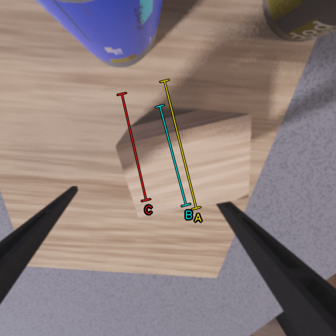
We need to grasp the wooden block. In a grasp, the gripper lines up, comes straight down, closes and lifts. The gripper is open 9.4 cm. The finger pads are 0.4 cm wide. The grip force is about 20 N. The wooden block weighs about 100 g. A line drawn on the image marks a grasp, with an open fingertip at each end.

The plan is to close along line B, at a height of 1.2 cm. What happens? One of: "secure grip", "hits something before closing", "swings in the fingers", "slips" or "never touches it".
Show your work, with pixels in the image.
Open fingertips: [159, 106] and [186, 205]
Way in: clear.
The fingers overlap it by 4.7 cm from their tips.
Width at the pads: 4.5 cm
Once gripped, the pads press on it head-on.
Weight: about 100 g
Center of mass: [175, 155], 0.0 cm horizontally from the middle of where it's gripped
The pads can hold that.
Answer: secure grip
